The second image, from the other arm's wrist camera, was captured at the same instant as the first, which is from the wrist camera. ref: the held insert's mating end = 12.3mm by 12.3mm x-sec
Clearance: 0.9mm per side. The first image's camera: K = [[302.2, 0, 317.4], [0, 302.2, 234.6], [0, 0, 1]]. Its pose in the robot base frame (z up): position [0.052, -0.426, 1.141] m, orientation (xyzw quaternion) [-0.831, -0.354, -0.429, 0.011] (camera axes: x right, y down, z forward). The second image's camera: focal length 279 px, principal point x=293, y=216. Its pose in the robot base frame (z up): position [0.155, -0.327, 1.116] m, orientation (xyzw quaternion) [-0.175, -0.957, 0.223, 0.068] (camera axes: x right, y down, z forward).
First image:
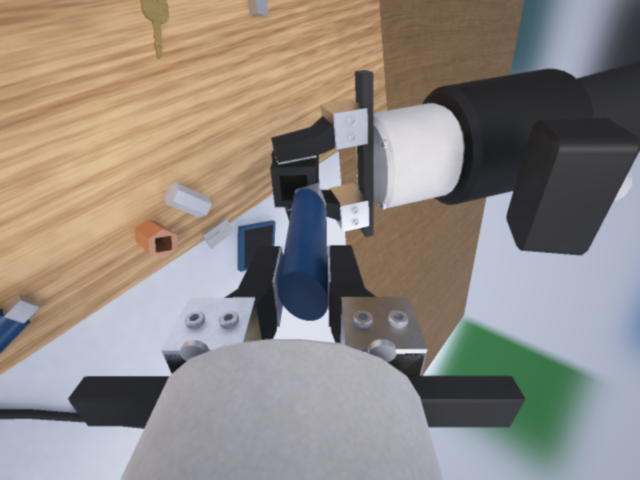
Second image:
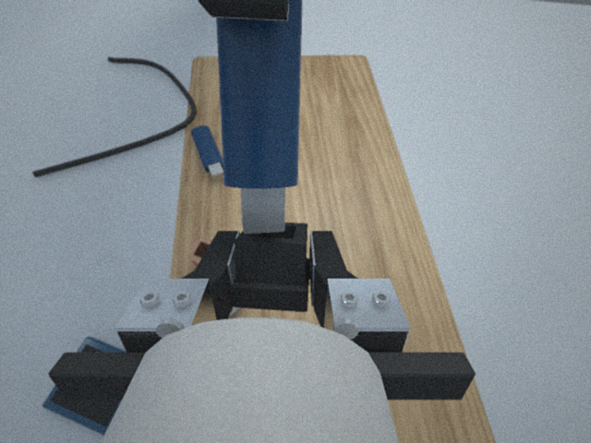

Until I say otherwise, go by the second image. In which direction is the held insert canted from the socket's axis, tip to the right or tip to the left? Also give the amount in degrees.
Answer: 0°
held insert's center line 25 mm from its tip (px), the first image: x=308, y=222
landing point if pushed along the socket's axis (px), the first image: x=311, y=192
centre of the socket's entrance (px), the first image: x=294, y=188
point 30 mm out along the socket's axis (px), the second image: x=275, y=142
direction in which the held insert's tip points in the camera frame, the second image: [-0.02, 0.96, 0.27]
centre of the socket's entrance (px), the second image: x=274, y=230
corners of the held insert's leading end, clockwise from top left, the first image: x=296, y=189, x=318, y=183, x=325, y=203, x=304, y=209
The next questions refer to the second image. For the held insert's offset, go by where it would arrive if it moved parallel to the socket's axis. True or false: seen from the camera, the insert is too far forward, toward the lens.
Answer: True
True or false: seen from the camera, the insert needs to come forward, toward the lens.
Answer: False
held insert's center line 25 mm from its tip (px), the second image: x=261, y=145
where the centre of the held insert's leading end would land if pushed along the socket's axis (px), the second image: x=262, y=239
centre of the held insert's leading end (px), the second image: x=262, y=226
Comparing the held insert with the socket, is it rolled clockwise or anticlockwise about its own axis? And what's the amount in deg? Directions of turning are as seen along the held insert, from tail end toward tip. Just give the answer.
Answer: 17° anticlockwise
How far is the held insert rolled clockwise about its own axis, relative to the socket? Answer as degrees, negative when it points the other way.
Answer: -17
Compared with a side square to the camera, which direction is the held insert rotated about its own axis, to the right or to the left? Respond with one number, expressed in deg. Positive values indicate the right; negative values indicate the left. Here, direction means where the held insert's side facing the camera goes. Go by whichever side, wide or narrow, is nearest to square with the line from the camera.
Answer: 6
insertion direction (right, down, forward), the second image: [-0.02, 0.96, 0.27]
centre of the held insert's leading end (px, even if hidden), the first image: x=310, y=196
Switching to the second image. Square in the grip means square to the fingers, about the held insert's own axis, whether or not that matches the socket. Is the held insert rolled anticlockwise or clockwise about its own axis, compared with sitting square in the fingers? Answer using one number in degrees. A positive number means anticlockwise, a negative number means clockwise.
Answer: 17
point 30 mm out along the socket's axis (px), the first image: x=288, y=217
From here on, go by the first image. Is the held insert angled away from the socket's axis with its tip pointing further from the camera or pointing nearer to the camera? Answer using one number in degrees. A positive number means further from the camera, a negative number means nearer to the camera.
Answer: 0
